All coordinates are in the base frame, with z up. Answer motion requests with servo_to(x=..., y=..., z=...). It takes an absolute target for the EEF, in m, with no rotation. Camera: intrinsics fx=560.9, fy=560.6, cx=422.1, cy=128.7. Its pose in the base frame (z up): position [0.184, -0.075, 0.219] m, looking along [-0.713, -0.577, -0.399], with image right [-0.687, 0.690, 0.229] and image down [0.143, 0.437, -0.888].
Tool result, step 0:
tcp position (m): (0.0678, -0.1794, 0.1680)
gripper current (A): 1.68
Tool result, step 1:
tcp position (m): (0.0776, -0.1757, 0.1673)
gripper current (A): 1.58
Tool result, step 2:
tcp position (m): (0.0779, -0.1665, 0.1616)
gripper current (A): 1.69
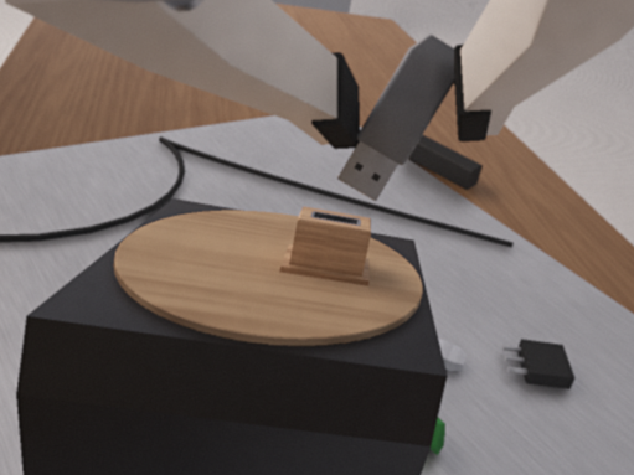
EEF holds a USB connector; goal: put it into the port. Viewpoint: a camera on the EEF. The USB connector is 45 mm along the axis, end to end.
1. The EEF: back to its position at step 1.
servo_to(x=0.0776, y=-0.1757, z=0.1673)
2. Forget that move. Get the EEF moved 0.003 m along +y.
servo_to(x=0.0779, y=-0.1635, z=0.1616)
